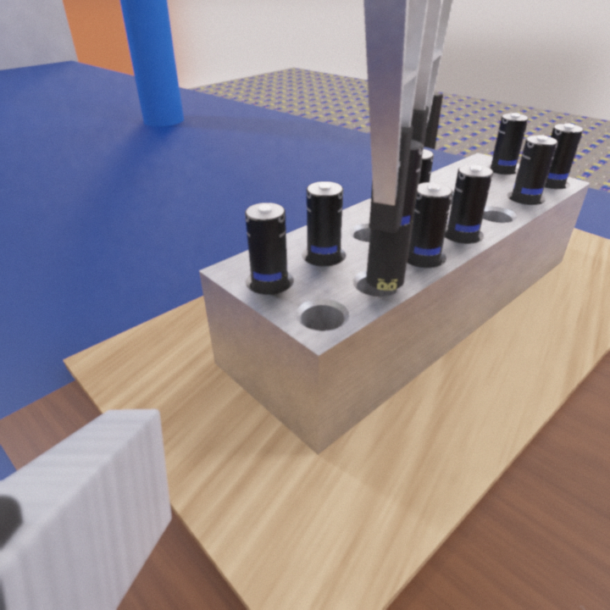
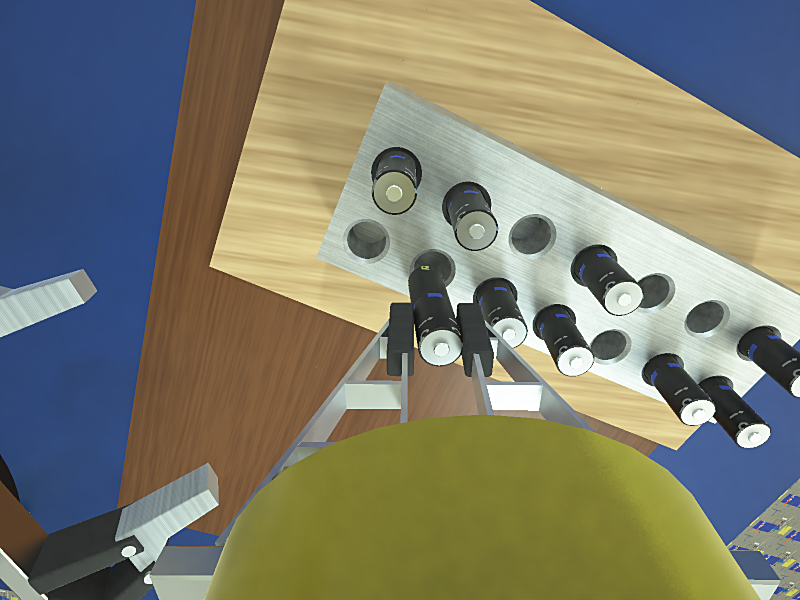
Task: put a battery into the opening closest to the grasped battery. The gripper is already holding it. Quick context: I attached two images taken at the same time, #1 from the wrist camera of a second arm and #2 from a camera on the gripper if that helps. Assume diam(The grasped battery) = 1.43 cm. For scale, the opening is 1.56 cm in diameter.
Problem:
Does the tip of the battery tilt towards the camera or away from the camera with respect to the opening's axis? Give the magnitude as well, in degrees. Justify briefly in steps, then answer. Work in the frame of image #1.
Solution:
If it were straight, the battery would be seen about 57° from end-on
It's seen about 61° from end-on
Its rear end leans 61 - 57 = 4° away from the camera, so its tip points towards the camera
Final answer: towards, 4 degrees

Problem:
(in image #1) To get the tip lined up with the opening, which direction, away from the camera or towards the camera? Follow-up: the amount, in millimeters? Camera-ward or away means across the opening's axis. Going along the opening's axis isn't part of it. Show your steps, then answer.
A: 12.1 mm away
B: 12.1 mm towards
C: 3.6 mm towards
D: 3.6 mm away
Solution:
Image #1: tip at (384, 281), opening at (377, 282)
Image #2: tip at (425, 281), opening at (432, 270)
Let g be the gap along the axis, d the offset away from image #1's camera, and s the offset to the right in image #1
s ≈ 2.7 mm
In image #1 it looks 0.8 mm out along the axis: 0.84 g + 0.54 d = 0.8
In image #2 it looks -3.4 mm across the axis (right is positive): 1.0 d + 0.09 s = -3.4
Solving: g = 3.3 mm, d = -3.6 mm
Final answer: D

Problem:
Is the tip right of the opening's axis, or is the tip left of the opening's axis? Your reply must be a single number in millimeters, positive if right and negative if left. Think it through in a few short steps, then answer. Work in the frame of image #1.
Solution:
Tip at (384, 281), opening at (377, 282)
Gap along the axis ≈ 3.3 mm
Pushed straight in, it lands at (384, 288)
Its miss has a component of 7.3 px right
Scale that way ≈ 2.66 px/mm
Offset = 7.3 / 2.66 = 2.7 mm
Final answer: 2.7
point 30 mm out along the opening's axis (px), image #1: (384, 210)
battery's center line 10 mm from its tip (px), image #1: (387, 257)
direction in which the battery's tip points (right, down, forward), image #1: [-0.01, 0.84, 0.54]
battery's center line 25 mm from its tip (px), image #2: (432, 310)
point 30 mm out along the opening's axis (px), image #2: (436, 304)
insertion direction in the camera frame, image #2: [0.00, -0.47, 0.89]
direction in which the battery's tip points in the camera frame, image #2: [-0.07, -0.46, 0.89]
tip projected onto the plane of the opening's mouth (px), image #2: (425, 278)
